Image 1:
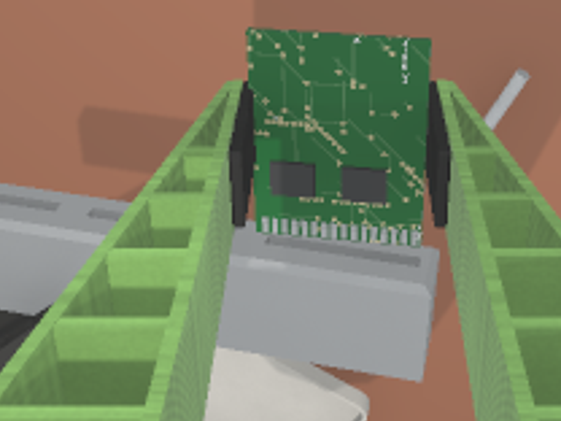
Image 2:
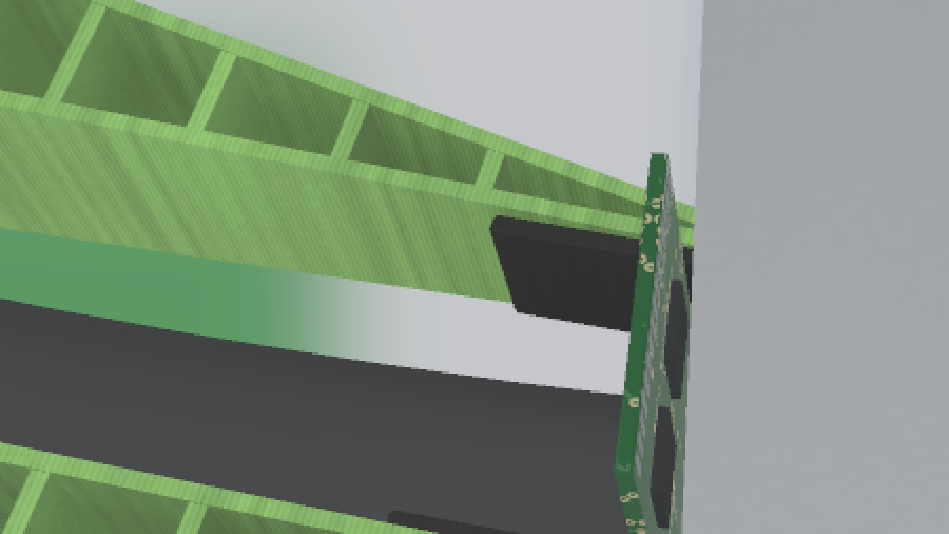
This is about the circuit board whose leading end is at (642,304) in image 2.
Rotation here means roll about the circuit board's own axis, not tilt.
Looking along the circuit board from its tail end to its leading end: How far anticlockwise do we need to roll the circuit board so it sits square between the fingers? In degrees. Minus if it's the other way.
9

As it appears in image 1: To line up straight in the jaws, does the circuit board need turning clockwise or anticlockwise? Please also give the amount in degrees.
9° anticlockwise

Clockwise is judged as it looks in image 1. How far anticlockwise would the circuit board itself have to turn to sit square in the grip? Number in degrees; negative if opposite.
9

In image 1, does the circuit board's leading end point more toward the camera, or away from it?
Away

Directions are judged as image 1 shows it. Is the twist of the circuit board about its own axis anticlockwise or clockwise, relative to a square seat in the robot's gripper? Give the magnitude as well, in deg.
9° clockwise

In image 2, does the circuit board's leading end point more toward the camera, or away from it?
Toward
